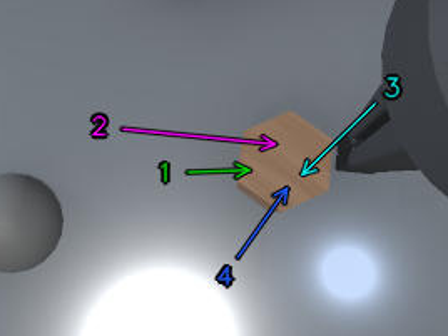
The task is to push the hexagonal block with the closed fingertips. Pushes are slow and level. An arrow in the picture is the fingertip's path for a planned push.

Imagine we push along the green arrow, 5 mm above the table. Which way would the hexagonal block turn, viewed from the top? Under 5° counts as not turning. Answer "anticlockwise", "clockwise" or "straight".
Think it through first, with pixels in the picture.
The push goes from (187, 172) to (249, 170).
In the picture, it goes mostly right.
The center of mass is at (280, 166). Projected to the push's height, it's at (276, 169).
The push's line passes through the center of mass.
Pushing right, through the center of mass, slides it with almost no turn.
Answer: straight
